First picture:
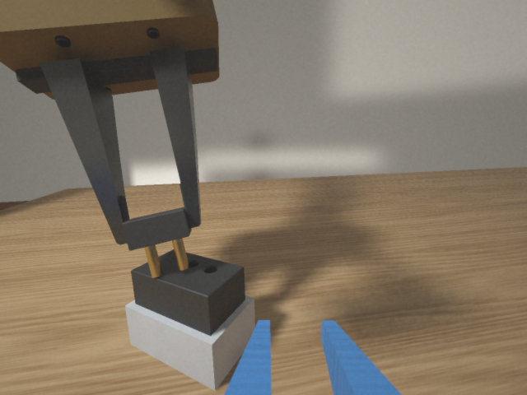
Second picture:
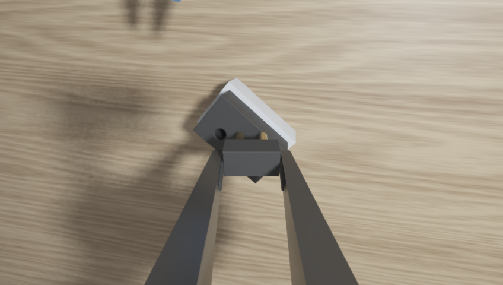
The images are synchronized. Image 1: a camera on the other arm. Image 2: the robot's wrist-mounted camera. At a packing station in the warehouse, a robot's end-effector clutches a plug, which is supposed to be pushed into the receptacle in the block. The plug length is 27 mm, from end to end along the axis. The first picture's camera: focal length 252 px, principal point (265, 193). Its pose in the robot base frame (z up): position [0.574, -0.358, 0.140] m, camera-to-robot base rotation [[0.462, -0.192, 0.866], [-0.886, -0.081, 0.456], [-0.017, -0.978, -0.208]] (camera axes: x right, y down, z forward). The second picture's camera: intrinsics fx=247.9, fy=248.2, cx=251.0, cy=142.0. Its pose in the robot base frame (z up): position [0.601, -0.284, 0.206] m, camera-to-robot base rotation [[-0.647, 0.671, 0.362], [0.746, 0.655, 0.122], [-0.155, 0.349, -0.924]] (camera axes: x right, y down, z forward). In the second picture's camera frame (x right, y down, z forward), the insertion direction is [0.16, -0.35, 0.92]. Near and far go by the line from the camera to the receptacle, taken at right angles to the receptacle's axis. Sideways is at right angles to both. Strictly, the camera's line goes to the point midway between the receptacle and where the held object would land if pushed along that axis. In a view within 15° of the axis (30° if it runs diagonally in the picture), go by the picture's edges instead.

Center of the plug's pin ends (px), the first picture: (170, 271)
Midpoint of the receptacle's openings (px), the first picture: (201, 266)
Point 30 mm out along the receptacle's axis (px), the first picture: (196, 207)
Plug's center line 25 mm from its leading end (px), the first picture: (157, 219)
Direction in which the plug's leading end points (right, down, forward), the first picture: [0.20, 0.97, 0.10]
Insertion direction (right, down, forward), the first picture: [0.02, 0.98, 0.21]
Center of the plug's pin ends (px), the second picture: (251, 136)
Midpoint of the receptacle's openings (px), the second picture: (228, 141)
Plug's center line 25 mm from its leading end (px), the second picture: (251, 161)
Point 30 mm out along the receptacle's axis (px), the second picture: (212, 164)
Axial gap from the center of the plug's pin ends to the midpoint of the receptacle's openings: 1.6 mm
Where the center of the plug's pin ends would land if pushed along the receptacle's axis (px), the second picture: (251, 135)
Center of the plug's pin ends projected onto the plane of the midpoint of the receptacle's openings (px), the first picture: (171, 274)
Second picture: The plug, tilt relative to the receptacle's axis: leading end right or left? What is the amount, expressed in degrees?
Left, 12°
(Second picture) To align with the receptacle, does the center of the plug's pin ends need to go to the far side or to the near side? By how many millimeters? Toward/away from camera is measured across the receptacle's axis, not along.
Far side, 10.5 mm
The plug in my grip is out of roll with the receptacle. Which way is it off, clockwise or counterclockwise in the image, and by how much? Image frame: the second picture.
Counterclockwise, by 40°.
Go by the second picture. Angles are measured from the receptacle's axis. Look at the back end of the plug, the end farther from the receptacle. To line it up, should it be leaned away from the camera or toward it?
Toward it
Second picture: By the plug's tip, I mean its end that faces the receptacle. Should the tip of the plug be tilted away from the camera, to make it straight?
Yes
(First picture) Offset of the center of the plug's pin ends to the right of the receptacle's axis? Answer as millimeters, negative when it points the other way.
-13.8
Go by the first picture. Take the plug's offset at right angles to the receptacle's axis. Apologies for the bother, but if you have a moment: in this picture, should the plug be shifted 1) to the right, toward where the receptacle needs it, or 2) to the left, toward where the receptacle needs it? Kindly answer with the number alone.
1
